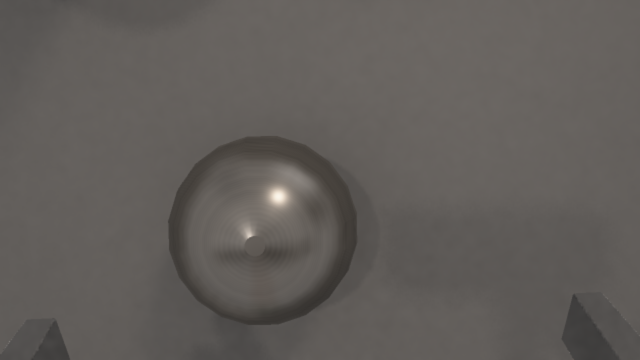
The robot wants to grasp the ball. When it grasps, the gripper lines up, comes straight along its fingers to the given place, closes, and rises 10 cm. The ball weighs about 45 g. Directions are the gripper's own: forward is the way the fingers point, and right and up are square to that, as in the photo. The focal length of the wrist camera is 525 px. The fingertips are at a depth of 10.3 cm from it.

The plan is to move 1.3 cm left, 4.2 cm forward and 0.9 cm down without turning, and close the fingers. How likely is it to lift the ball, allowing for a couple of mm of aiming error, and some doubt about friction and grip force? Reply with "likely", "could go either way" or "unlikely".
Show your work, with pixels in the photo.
Open fingertips: [83, 252] and [444, 236]
Their height above the table: 3.1 cm
Way in: clear.
The fingers overlap it by 2.0 cm from their tips.
Width at the pads: 5.0 cm
Once gripped, the pads press on it about 10° from head-on.
Weight: about 45 g
Center of mass: [264, 228]
The pads can hold that.
Answer: likely

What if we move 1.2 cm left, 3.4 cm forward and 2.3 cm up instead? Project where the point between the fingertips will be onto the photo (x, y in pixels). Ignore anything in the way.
[256, 151]
